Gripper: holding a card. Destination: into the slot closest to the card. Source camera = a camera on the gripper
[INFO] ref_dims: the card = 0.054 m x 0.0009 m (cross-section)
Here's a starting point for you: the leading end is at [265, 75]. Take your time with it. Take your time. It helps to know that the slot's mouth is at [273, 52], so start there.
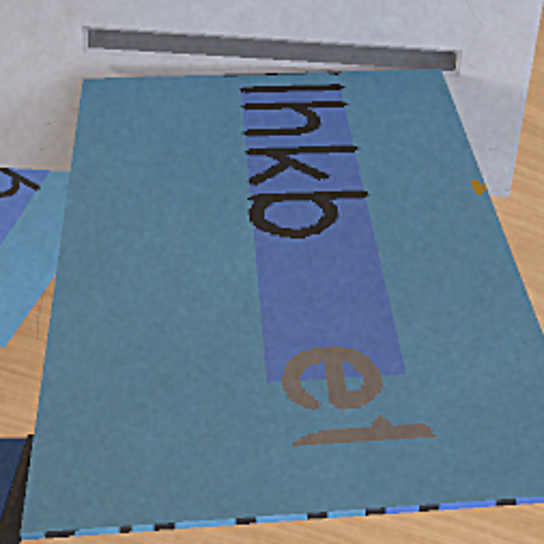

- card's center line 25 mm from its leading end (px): [276, 163]
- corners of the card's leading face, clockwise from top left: [92, 77], [431, 68], [431, 73], [93, 83]
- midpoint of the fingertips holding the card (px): [313, 455]
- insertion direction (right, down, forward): [-0.01, -0.55, 0.83]
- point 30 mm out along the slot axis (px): [263, 147]
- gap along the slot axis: 3.1 mm
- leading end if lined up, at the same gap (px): [272, 60]
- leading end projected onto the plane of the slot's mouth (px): [266, 66]

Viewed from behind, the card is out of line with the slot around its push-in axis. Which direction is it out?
Counterclockwise

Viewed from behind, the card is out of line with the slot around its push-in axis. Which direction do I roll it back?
Clockwise

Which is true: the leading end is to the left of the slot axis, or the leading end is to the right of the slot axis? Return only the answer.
left

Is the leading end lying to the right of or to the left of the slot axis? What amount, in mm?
0.8 mm left

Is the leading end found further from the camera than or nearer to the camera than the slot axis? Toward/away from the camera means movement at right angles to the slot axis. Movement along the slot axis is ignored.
further

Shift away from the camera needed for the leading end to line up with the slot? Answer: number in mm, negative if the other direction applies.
-2.6

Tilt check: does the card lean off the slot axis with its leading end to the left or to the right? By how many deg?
7 deg left

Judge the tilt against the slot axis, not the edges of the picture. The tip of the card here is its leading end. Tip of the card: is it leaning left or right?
Left.

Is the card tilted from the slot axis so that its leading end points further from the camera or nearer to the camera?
nearer

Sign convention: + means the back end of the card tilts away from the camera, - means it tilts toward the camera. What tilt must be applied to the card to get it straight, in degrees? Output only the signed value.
-2
